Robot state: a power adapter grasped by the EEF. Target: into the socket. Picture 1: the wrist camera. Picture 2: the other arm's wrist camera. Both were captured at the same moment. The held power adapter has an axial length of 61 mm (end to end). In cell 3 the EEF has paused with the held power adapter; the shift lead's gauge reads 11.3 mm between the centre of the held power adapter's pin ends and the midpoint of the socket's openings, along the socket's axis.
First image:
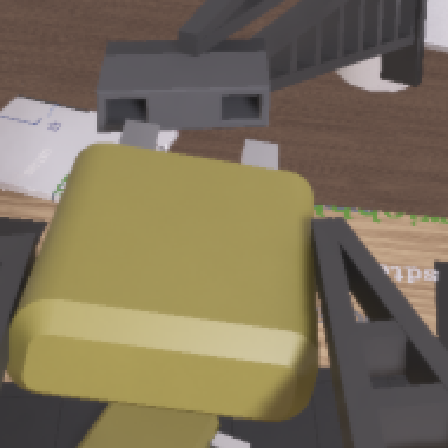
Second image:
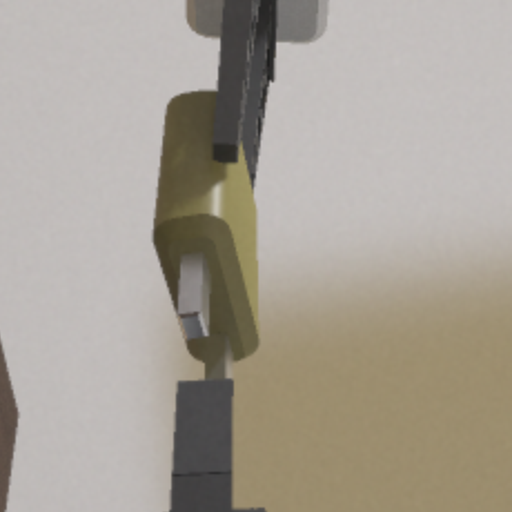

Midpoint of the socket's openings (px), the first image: (184, 110)
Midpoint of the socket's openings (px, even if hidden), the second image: (206, 436)
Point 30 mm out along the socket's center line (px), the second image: (210, 299)
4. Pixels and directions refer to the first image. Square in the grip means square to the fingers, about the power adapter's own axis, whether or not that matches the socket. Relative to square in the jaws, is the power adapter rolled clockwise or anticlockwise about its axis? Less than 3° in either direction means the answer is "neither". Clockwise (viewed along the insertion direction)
Clockwise
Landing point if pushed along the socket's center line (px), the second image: (204, 425)
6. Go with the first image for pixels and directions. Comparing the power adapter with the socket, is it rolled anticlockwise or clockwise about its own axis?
Clockwise
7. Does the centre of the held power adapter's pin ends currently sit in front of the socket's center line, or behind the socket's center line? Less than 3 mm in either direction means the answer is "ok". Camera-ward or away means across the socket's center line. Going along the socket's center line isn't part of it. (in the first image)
ok
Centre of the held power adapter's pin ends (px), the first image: (201, 140)
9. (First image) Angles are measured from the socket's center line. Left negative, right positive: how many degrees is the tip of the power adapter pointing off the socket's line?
4°
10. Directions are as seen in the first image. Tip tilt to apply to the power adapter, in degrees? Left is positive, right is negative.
+4°
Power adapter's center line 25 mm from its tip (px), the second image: (209, 269)
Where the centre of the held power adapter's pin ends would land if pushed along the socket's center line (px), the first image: (201, 111)
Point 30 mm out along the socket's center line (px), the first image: (179, 194)
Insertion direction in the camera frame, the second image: [0.13, 0.63, -0.76]
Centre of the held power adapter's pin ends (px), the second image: (205, 369)
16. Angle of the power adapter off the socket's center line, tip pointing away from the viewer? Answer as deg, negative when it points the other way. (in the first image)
0
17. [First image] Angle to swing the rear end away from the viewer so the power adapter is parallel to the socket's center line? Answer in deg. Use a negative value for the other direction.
0
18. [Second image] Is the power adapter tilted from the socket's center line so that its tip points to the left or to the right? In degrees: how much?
0°
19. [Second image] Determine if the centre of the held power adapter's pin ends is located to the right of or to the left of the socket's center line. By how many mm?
Left, 0.5 mm
